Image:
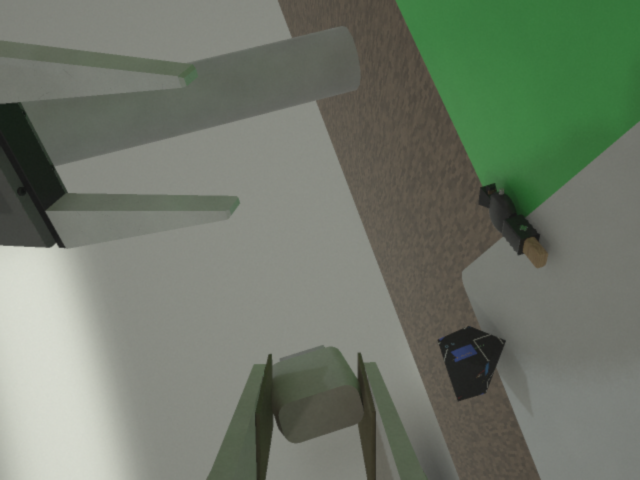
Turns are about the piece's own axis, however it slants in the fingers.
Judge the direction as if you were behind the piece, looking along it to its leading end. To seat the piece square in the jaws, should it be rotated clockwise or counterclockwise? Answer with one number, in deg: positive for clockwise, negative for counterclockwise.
+15.3
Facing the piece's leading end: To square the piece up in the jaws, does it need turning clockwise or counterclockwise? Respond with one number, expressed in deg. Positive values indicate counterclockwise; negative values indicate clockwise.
+15.3
